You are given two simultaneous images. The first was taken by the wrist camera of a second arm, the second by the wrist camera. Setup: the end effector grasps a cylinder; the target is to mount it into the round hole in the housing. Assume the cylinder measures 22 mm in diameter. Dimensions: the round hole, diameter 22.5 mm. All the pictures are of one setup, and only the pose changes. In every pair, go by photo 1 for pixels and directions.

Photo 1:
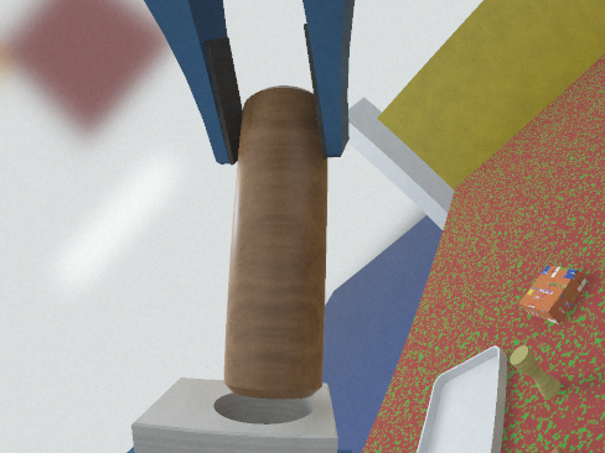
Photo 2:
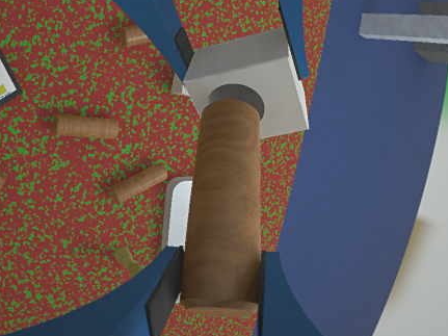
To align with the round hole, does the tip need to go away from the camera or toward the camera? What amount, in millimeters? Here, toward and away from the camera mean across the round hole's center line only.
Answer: Toward, 0.8 mm
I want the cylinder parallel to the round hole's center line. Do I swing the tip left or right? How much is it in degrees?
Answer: Right, 2°
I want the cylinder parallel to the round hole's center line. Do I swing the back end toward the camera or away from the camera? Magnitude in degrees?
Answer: Toward, 11°
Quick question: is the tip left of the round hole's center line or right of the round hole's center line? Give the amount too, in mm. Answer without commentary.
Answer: Right, 1.9 mm
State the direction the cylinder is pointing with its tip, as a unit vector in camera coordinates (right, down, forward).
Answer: [-0.04, 0.98, -0.20]
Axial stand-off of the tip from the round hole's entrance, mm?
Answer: 2.6 mm

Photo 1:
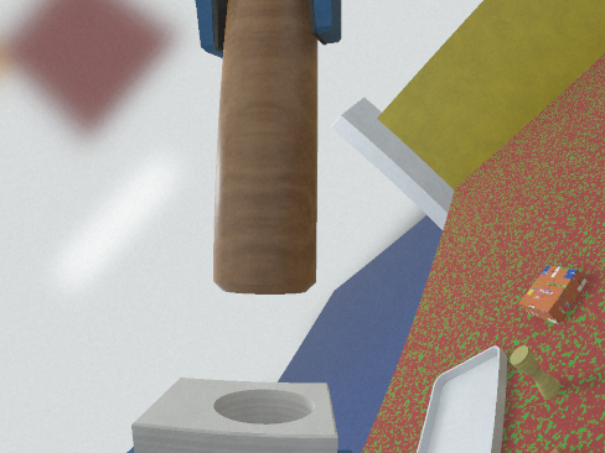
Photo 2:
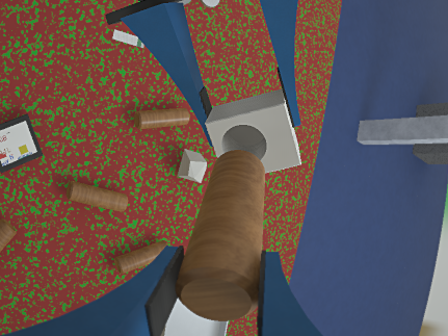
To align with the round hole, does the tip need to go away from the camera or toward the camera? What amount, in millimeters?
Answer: 0.0 mm
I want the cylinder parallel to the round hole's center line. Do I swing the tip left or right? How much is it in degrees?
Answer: 0°
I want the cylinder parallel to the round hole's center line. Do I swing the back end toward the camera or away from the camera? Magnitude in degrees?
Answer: 0°
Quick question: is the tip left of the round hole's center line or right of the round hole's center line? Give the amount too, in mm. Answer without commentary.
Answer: 0.0 mm
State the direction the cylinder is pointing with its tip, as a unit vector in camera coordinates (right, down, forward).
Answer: [-0.01, 1.00, -0.01]
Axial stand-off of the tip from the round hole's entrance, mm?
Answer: 25.8 mm

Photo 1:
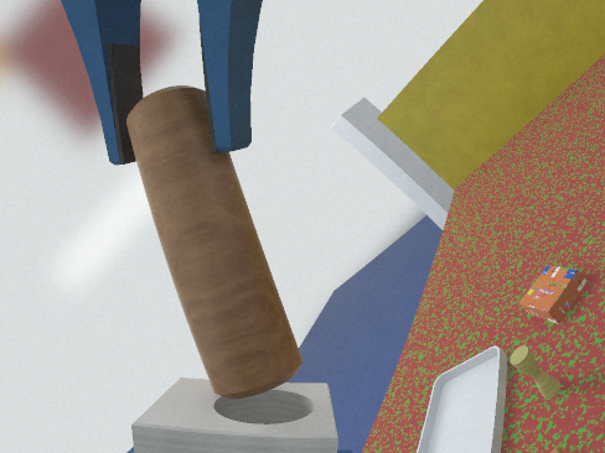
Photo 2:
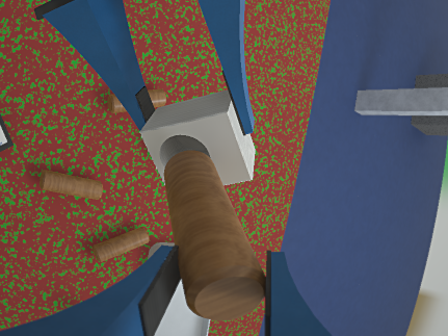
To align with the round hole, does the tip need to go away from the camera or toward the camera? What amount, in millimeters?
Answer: Toward, 5.0 mm
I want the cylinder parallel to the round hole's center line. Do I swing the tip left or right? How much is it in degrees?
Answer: Left, 20°
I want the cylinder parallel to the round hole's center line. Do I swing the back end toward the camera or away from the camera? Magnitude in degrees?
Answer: Toward, 3°
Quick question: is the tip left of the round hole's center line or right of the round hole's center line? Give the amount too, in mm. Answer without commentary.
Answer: Left, 0.6 mm
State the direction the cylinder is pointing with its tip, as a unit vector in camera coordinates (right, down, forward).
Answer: [0.34, 0.94, -0.03]
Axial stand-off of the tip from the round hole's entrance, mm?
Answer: 3.7 mm

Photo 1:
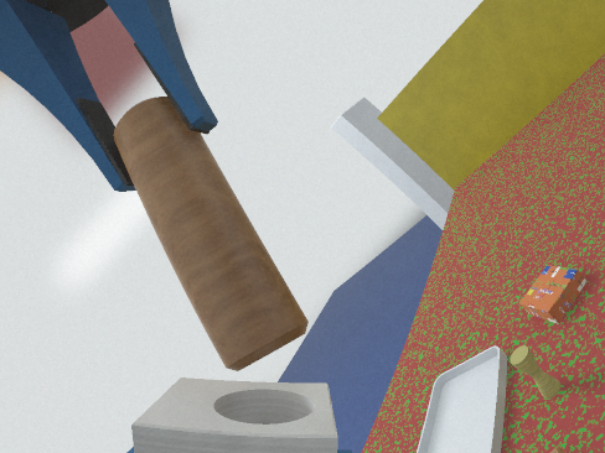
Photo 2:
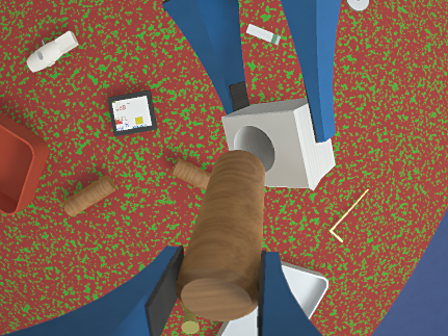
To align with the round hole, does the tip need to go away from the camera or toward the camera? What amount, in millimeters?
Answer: Toward, 5.5 mm
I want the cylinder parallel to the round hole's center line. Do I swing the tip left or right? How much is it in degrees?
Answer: Left, 30°
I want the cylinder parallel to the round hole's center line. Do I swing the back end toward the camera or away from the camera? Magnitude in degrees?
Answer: Toward, 14°
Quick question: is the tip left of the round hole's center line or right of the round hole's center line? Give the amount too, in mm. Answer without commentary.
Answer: Right, 1.7 mm
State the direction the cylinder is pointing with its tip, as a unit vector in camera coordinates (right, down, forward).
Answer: [0.50, 0.85, -0.18]
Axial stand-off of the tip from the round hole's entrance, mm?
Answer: 10.9 mm

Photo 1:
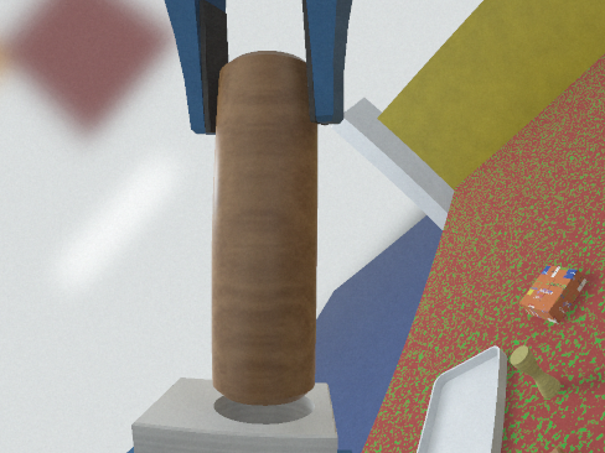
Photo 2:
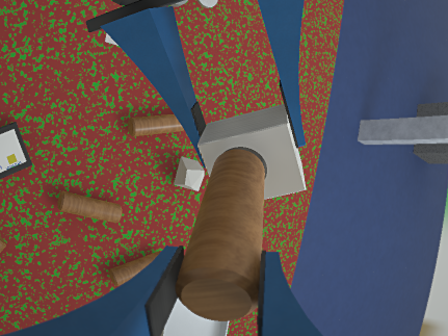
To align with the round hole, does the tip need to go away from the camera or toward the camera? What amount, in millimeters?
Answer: Away, 2.1 mm
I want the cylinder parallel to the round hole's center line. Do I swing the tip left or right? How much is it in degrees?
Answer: 0°
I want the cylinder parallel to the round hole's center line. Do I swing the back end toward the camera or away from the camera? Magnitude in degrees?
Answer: 0°
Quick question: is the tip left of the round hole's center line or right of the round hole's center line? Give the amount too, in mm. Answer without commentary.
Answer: Left, 0.1 mm
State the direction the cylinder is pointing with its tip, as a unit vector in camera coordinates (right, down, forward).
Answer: [-0.01, 1.00, -0.01]
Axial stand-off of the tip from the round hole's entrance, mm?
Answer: 3.9 mm

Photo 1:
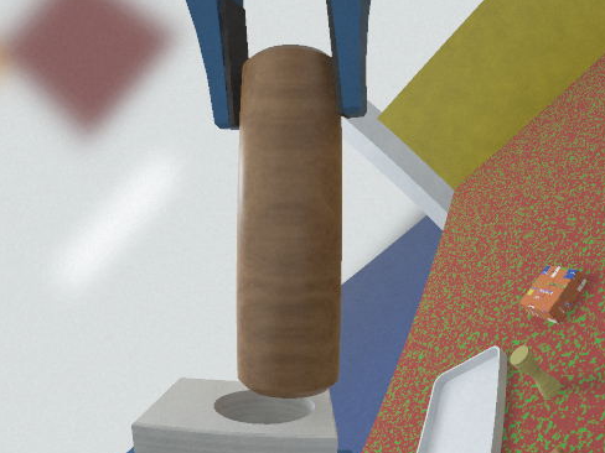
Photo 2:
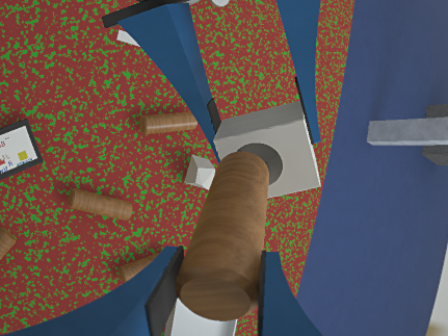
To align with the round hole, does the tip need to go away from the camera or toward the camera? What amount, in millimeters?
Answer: Away, 1.4 mm
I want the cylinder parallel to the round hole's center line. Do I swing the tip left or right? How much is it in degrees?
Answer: 0°
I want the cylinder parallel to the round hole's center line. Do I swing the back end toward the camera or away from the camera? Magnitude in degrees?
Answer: Away, 1°
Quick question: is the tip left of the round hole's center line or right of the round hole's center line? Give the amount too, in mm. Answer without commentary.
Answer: Right, 5.3 mm
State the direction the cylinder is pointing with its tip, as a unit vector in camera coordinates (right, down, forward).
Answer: [-0.01, 1.00, 0.01]
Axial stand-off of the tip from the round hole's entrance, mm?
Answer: 5.4 mm
